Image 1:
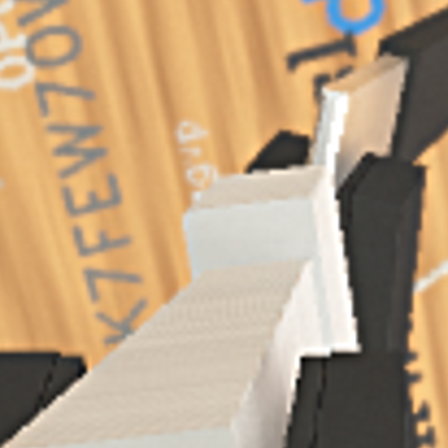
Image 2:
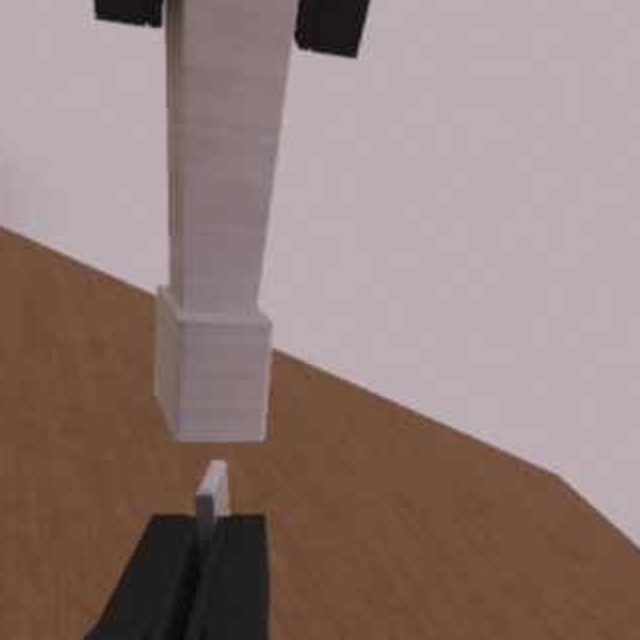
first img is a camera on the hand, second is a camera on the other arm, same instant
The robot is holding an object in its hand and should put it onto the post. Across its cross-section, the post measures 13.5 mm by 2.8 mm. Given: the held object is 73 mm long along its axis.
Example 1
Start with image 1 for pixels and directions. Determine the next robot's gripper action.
Tilt the object's tail end 7 degrees left, pivoting on its leading end. Turn it 20 degrees clockwise, as seen from its tail end. Move the object 10.6 mm up in the image. Then push it straight on.
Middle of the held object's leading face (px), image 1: (288, 281)
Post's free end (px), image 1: (320, 154)
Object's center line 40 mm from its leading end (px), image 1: (221, 408)
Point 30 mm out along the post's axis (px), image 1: (243, 207)
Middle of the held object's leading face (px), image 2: (205, 415)
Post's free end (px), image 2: (210, 474)
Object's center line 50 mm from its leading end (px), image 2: (227, 19)
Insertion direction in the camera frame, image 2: [0.00, 0.93, 0.36]
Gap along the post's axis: 13.0 mm
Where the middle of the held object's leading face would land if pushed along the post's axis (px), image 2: (211, 500)
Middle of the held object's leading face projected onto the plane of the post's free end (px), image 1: (318, 253)
